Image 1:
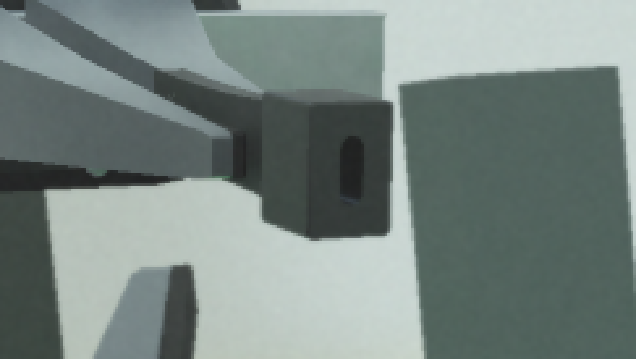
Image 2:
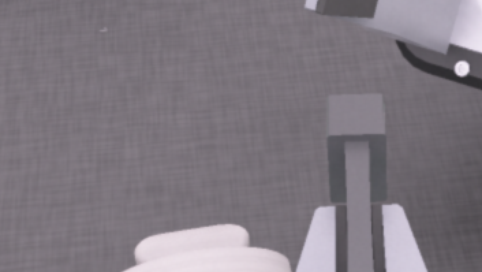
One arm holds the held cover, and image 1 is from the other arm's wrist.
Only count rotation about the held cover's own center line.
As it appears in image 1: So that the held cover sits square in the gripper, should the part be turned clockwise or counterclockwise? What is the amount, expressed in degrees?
0°
